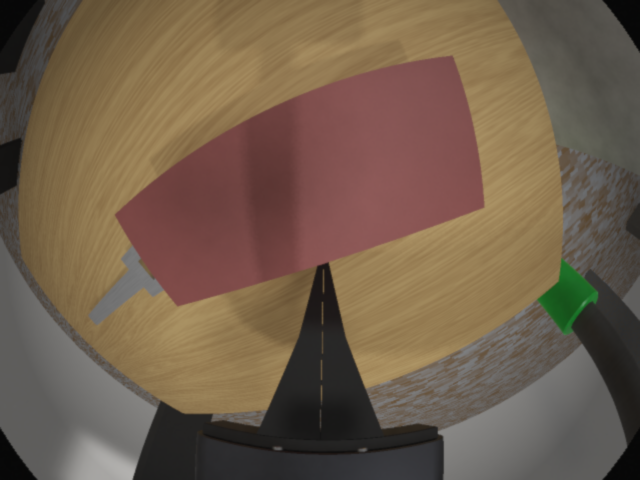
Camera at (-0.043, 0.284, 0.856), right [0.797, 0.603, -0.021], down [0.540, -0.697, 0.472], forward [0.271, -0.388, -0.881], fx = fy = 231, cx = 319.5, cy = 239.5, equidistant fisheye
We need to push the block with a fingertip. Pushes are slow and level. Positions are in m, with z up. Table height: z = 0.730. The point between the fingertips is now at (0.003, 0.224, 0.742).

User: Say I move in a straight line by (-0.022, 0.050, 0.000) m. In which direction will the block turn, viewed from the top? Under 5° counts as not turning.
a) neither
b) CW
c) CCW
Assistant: c
